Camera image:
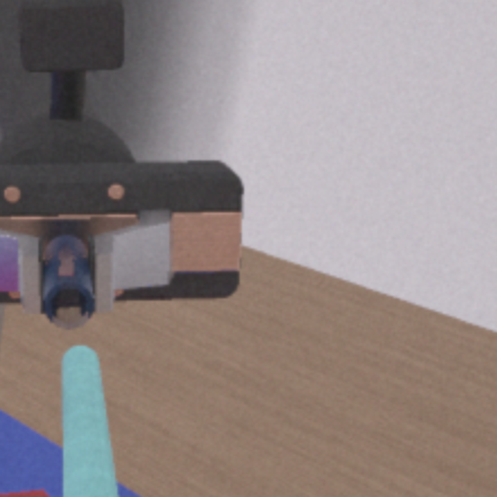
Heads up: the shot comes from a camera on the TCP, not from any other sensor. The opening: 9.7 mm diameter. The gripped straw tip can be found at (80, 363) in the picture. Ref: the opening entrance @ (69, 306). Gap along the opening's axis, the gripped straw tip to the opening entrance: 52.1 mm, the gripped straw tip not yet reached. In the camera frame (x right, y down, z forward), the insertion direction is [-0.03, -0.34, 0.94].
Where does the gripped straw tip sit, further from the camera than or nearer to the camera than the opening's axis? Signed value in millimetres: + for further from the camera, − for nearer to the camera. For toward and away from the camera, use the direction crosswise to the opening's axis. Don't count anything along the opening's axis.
-4.6

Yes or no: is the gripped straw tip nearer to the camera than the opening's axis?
yes

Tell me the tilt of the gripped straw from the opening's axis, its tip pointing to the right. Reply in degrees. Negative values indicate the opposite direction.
0

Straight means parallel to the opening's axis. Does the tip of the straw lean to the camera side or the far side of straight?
It leans to the far side, by 5°.

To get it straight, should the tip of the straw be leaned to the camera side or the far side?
Lean it 5° to the camera side.
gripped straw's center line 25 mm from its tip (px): (83, 404)
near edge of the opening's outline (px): (67, 288)
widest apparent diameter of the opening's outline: 37 px
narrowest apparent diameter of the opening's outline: 35 px
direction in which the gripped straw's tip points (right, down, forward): [-0.02, -0.27, 0.96]
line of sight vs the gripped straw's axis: 17°
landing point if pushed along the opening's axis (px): (74, 288)
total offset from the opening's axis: 4.9 mm
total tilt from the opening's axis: 5°
